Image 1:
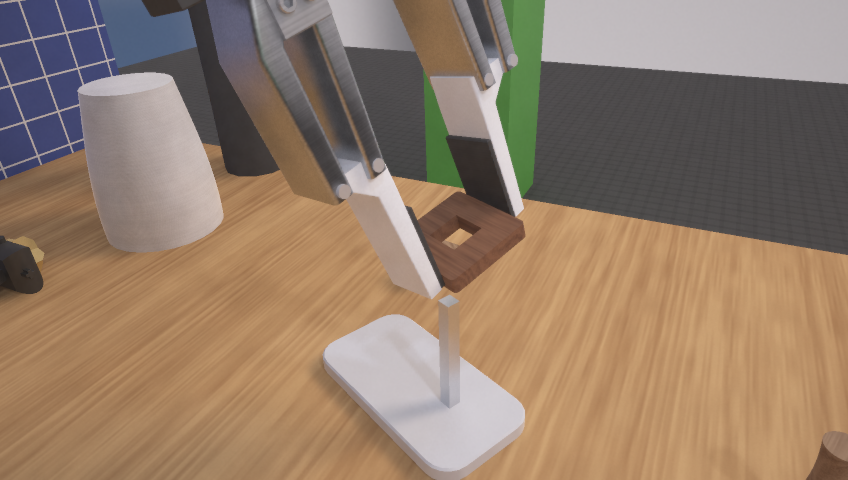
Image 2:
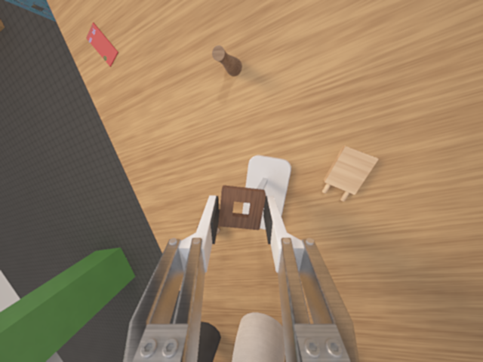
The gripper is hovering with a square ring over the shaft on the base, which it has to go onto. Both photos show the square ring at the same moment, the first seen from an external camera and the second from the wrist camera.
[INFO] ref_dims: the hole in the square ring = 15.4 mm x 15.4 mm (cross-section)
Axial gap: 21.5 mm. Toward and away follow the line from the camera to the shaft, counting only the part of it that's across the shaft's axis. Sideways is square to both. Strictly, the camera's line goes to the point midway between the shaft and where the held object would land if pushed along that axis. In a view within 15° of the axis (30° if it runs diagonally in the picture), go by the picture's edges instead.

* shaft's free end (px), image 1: [448, 300]
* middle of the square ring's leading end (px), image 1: [459, 245]
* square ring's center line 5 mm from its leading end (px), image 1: [456, 236]
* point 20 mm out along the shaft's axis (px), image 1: [448, 260]
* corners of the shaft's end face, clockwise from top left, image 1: [438, 300], [449, 294], [459, 301], [448, 307]
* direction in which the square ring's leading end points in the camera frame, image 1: [0.25, 0.74, 0.63]
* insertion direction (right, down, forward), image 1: [0.03, 0.87, 0.50]
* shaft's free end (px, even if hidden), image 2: [256, 196]
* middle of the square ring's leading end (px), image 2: [241, 206]
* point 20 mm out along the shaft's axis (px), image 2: [252, 203]
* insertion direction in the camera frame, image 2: [0.28, -0.29, 0.92]
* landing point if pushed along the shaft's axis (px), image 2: [247, 197]
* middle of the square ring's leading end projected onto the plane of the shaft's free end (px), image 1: [459, 287]
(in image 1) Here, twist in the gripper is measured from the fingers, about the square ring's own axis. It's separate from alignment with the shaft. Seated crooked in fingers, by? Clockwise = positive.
+7°
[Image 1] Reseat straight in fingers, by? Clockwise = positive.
-7°
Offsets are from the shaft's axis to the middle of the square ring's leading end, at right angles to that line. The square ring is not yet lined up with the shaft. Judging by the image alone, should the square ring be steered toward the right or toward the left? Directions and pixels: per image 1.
Toward the left
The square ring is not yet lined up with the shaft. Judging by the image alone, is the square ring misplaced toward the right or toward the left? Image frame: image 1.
Toward the right
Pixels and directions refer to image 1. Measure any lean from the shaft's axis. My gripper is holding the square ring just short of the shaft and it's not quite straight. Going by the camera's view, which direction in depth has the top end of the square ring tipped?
Toward the camera
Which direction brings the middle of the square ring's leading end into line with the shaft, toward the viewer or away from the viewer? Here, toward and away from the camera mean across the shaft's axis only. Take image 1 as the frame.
toward
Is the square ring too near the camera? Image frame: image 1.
No
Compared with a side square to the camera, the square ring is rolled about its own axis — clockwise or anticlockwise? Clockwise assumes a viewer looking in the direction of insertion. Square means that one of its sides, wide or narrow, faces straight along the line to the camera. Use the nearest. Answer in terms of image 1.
anticlockwise
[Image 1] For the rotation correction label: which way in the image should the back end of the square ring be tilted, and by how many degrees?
Right, 12°
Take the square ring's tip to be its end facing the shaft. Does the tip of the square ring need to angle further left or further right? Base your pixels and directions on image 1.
Further left
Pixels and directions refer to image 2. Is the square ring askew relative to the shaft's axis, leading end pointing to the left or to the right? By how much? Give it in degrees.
left, 15°
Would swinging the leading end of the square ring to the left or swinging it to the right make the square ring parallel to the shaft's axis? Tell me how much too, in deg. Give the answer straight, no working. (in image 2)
right, 15°
